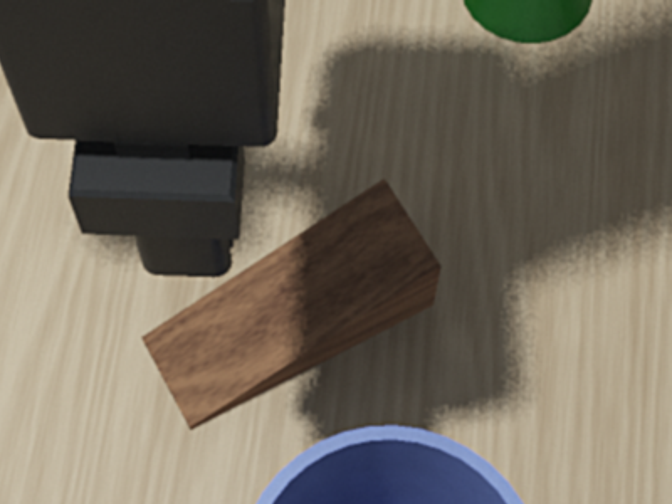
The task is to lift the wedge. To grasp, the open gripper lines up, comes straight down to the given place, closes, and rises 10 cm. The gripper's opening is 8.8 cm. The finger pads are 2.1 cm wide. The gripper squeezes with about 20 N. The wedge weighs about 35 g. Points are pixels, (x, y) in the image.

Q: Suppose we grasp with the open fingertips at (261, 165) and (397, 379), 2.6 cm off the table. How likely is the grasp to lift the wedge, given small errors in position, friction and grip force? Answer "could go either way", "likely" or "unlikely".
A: could go either way
